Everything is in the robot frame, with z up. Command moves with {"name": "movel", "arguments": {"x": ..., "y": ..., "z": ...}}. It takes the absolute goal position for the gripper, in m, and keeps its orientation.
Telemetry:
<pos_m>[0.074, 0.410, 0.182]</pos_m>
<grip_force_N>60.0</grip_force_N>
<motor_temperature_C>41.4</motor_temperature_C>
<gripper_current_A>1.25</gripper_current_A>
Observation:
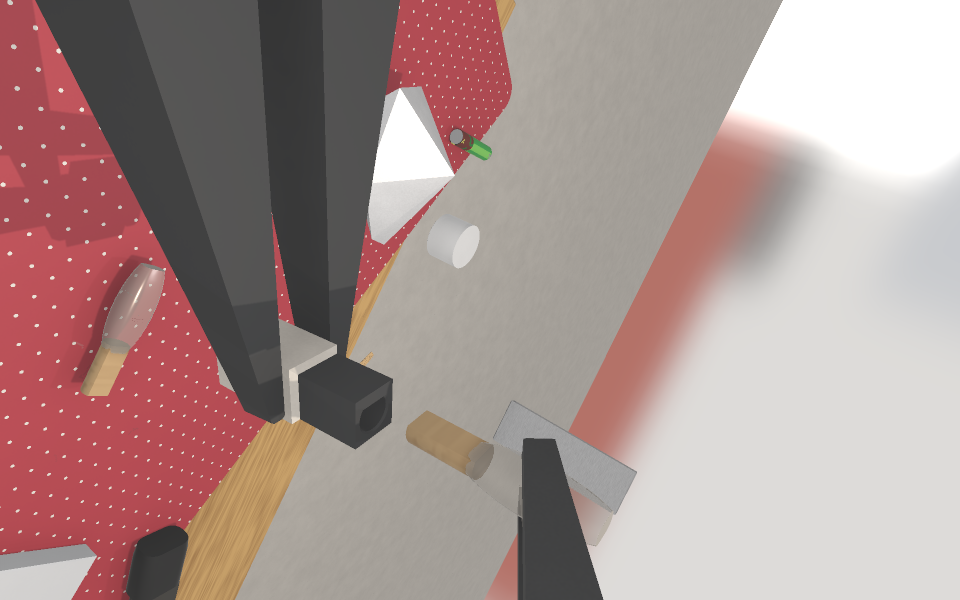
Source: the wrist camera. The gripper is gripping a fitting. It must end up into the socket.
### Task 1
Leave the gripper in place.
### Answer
{"name": "movel", "arguments": {"x": 0.074, "y": 0.410, "z": 0.182}}
